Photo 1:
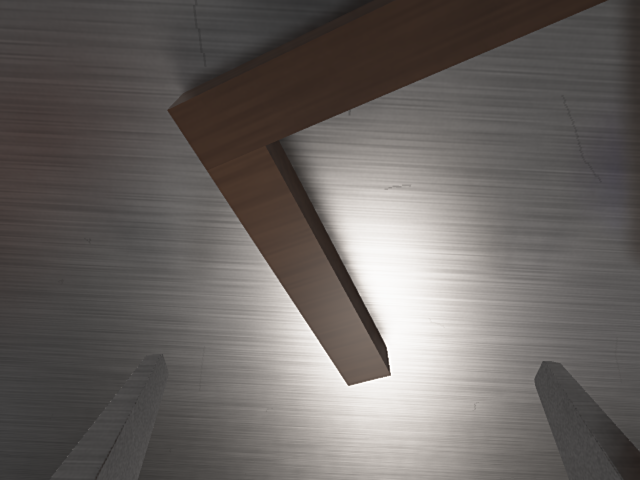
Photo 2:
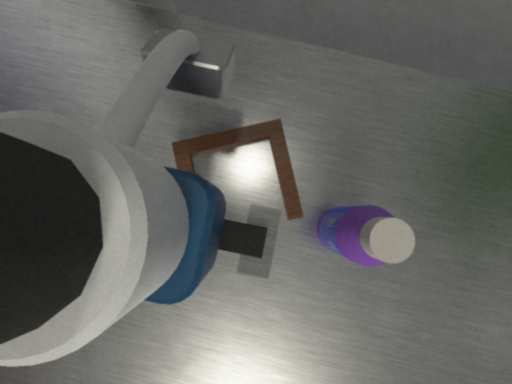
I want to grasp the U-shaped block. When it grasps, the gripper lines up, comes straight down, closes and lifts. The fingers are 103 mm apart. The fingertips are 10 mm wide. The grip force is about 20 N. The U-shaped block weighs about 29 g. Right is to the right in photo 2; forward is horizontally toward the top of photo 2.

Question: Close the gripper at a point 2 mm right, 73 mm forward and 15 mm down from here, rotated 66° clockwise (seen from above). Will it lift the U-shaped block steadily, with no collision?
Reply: Yes
